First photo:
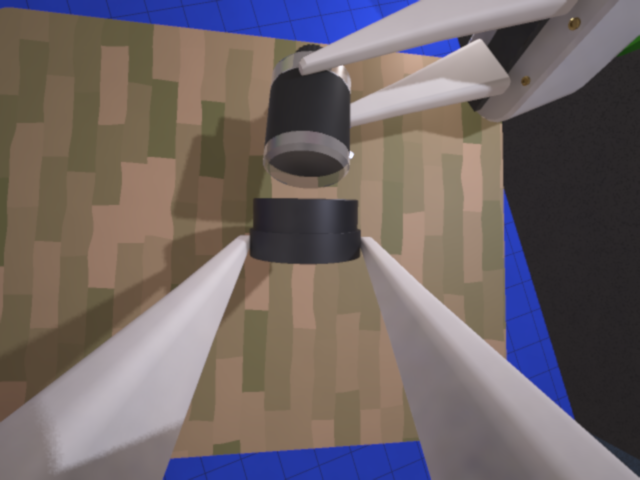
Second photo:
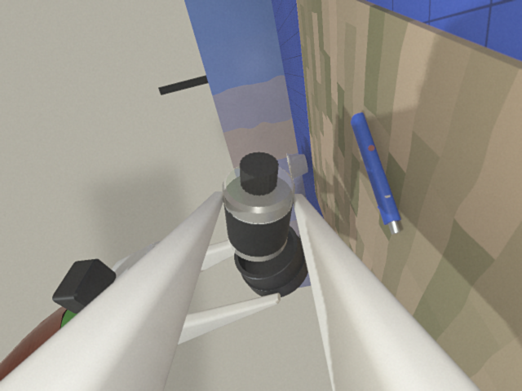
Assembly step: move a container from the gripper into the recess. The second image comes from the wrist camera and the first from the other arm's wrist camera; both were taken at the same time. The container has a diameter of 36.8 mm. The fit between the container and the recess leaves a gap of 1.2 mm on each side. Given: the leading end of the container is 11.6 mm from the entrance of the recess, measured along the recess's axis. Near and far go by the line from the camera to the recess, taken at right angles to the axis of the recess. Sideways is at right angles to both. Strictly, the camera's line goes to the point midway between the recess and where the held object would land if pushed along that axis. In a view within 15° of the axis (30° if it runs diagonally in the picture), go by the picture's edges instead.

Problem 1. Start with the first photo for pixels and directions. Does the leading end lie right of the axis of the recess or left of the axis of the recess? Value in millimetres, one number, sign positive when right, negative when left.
-0.1

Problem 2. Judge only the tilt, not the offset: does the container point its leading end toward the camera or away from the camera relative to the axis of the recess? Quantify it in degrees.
Toward, 23°

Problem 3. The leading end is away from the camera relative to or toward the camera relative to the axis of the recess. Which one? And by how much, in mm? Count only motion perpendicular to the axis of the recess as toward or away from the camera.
Toward, 0.2 mm

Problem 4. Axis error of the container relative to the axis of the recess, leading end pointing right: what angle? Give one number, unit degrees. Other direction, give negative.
-2

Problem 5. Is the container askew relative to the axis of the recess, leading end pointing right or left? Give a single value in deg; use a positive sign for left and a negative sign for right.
2
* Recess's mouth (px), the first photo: (306,199)
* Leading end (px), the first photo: (306,171)
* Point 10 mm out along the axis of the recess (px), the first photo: (306,175)
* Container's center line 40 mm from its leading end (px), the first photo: (310,93)
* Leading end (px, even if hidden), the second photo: (257,237)
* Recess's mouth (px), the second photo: (264,247)
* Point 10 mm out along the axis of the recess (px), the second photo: (258,238)
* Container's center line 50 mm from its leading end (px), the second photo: (258,178)
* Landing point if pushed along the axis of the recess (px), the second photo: (264,247)
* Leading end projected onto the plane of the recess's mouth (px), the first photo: (305,199)
